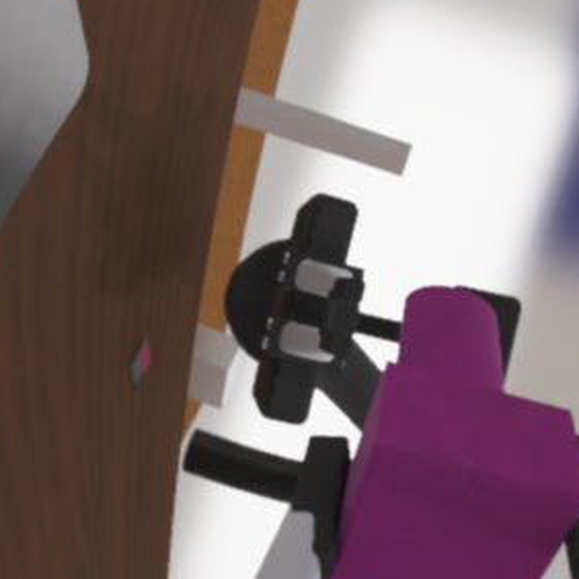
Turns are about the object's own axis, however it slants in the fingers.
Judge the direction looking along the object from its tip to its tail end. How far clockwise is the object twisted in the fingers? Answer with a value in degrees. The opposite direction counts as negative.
-19
